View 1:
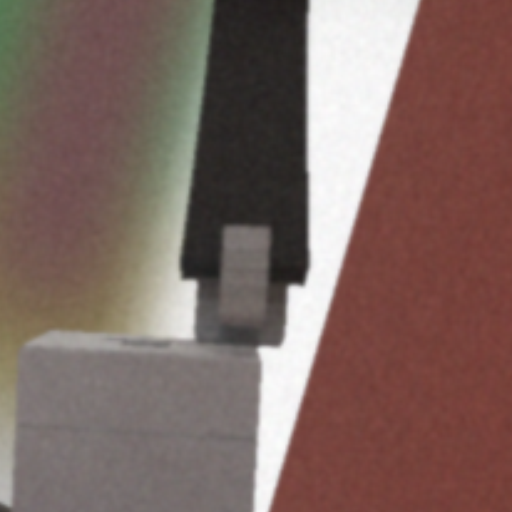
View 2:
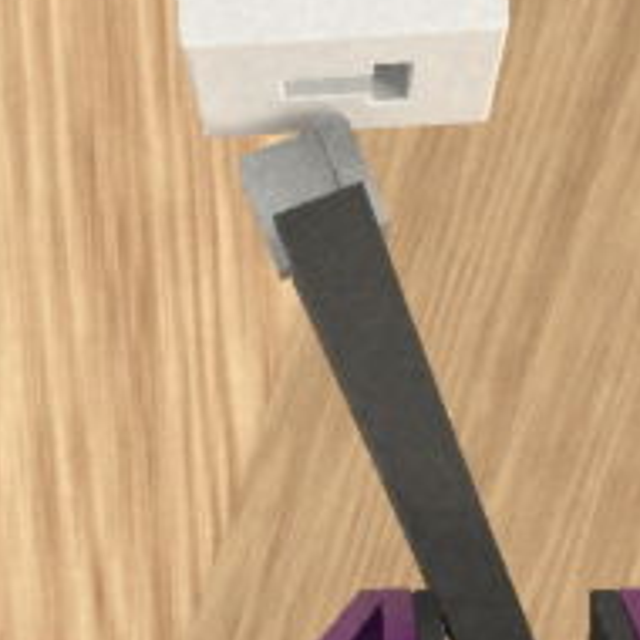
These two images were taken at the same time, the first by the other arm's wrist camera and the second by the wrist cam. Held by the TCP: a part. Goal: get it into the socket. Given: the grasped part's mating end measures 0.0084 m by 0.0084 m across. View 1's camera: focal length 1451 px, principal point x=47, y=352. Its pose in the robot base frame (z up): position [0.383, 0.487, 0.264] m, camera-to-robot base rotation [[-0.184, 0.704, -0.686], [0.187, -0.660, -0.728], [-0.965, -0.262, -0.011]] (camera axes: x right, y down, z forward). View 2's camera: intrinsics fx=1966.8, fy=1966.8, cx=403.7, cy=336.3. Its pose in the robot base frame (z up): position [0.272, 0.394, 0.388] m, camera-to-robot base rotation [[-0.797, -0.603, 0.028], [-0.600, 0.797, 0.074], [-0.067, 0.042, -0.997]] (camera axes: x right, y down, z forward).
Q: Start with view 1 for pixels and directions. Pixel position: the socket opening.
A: x=146, y=343
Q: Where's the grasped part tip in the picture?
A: x=239, y=336
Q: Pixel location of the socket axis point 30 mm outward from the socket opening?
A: x=163, y=10
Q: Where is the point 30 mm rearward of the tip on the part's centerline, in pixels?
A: x=259, y=22
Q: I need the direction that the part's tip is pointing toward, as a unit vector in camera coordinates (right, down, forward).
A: [-0.09, 0.97, -0.23]
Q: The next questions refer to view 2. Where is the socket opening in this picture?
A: x=346, y=87
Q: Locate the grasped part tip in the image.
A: x=289, y=144
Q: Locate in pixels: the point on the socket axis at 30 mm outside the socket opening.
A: x=376, y=527
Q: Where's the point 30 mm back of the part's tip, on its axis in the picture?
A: x=446, y=532
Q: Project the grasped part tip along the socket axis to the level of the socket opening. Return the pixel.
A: x=288, y=126
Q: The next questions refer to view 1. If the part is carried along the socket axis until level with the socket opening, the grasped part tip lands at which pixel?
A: x=238, y=351
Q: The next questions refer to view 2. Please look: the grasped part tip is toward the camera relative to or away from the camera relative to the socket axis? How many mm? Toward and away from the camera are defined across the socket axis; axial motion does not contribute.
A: Away, 8.4 mm
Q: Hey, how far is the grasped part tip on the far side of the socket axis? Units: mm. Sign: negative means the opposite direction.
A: 8.4
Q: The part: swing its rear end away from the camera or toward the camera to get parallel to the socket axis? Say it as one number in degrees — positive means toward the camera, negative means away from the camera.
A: 1
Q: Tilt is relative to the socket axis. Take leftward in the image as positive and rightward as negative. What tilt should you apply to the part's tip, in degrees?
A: -18°
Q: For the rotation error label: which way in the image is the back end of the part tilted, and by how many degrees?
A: Right, 18°
